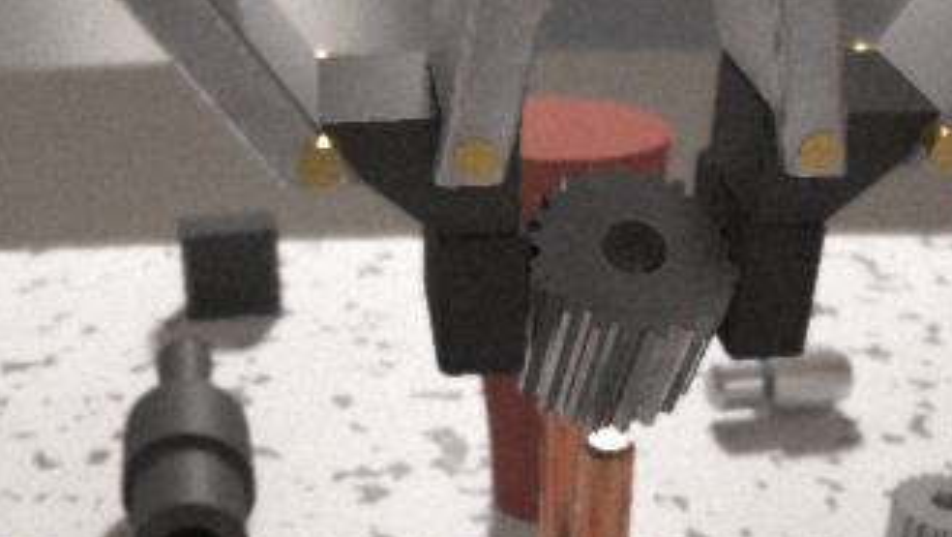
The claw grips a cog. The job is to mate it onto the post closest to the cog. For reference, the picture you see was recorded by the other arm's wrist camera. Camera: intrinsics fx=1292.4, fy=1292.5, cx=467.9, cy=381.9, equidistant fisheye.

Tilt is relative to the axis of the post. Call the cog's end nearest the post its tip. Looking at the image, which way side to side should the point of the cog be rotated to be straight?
Right
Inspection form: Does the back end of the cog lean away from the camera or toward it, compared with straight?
The back end leans 32° toward the camera.
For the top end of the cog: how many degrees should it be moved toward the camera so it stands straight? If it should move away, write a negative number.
-32°
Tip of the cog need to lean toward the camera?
Yes
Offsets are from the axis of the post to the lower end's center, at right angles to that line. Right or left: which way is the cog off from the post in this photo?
It's off to the left.
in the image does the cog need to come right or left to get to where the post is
right
